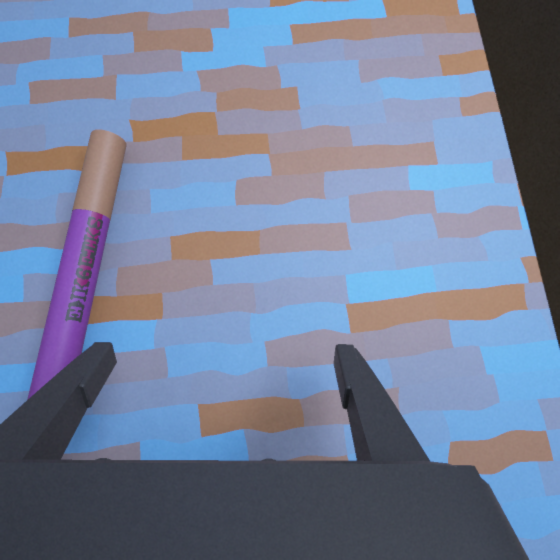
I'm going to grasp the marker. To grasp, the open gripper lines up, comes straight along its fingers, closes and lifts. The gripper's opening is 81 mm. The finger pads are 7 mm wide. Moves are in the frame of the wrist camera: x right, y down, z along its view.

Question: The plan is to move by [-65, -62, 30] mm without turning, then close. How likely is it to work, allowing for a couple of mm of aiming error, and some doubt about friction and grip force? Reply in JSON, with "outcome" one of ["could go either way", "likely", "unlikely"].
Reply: {"outcome": "could go either way"}

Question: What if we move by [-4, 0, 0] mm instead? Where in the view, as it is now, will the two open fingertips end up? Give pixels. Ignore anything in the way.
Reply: [105, 352] and [324, 354]

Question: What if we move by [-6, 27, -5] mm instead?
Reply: [91, 430] and [318, 431]
